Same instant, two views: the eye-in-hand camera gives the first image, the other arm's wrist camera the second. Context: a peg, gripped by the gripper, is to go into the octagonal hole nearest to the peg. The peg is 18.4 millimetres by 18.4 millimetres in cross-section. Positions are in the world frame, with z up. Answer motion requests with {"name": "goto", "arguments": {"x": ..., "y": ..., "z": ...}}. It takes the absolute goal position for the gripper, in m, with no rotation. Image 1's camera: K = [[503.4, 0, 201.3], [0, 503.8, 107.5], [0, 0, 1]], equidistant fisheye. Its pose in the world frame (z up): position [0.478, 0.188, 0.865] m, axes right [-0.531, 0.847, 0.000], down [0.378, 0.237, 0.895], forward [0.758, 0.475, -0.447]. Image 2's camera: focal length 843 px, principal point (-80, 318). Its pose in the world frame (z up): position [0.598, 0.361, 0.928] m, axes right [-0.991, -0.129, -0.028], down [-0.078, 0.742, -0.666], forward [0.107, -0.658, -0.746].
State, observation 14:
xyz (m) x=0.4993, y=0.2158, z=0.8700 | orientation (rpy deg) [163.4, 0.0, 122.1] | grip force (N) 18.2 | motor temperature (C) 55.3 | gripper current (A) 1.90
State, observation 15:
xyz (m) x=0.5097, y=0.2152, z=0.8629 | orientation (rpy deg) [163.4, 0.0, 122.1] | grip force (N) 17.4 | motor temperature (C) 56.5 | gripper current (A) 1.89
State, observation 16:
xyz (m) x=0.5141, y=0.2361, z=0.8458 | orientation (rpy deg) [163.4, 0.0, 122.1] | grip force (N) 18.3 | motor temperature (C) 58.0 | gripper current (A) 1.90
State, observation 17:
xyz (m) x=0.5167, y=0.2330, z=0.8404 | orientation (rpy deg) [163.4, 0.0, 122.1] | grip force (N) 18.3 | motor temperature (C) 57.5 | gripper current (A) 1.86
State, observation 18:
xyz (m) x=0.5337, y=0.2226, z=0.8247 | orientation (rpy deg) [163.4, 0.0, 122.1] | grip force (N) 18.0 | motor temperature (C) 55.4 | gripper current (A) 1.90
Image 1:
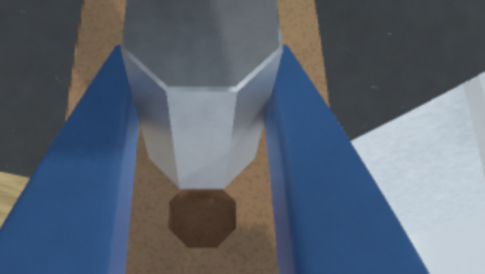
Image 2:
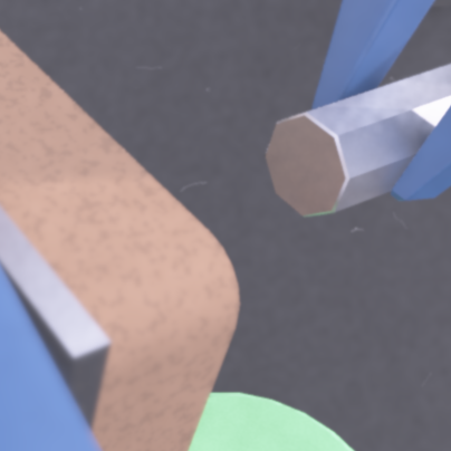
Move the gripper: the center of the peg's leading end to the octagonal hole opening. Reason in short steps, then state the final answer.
Now at x=0.5337, y=0.2226, z=0.8247
Move by x=0.0450, y=0.0284, z=0.0001
x: 0.5337 + 0.0450 = 0.5787
y: 0.2226 + 0.0284 = 0.2510
z: 0.8247 + 0.0001 = 0.8248
Answer: {"name": "goto", "arguments": {"x": 0.5787, "y": 0.2510, "z": 0.8248}}
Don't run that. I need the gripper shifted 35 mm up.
{"name": "goto", "arguments": {"x": 0.5337, "y": 0.2226, "z": 0.8597}}
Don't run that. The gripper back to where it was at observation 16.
{"name": "goto", "arguments": {"x": 0.5141, "y": 0.2361, "z": 0.8458}}
